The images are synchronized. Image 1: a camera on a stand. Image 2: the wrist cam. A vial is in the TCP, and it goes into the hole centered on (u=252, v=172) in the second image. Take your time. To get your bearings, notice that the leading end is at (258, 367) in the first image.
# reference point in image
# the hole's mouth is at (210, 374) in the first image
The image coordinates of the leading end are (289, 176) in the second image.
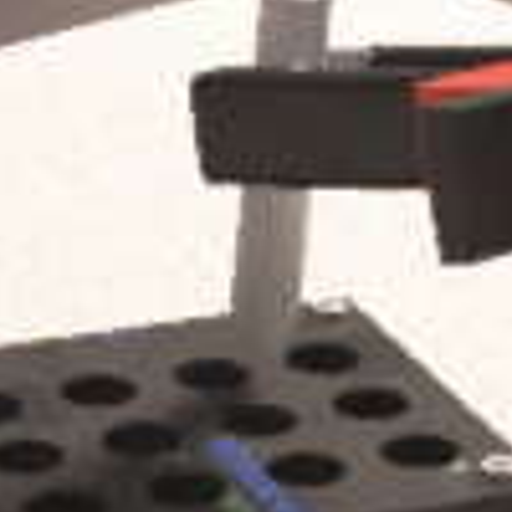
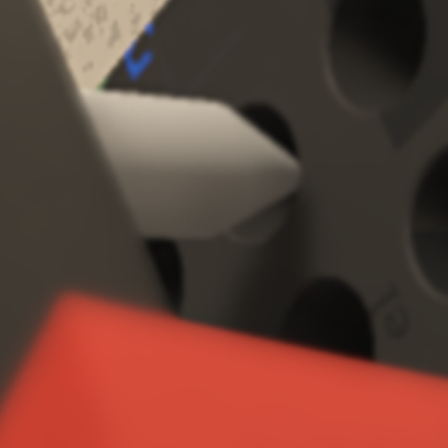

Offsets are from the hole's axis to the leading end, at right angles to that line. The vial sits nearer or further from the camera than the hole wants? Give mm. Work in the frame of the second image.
Nearer, 6.9 mm.
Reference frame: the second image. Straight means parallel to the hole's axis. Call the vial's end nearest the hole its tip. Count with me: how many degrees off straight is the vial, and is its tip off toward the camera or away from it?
4.2 degrees, away from the camera.
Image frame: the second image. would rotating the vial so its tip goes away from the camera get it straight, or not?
no
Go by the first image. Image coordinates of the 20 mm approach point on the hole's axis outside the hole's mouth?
(213, 239)
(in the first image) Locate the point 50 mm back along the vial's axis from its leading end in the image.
(293, 27)
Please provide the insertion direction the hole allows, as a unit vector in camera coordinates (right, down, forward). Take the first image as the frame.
[-0.04, 0.95, 0.30]
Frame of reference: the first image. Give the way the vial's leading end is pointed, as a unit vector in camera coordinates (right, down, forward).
[-0.11, 0.94, 0.31]
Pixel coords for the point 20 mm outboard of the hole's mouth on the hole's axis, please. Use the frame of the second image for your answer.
(45, 157)
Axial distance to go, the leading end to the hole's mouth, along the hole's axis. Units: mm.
2.0 mm
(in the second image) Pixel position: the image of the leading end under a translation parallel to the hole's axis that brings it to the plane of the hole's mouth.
(308, 177)
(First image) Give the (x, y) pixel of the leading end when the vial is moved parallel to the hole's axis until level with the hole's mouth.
(258, 380)
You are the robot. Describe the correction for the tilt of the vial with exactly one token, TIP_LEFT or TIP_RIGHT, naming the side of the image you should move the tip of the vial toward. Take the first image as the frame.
TIP_RIGHT
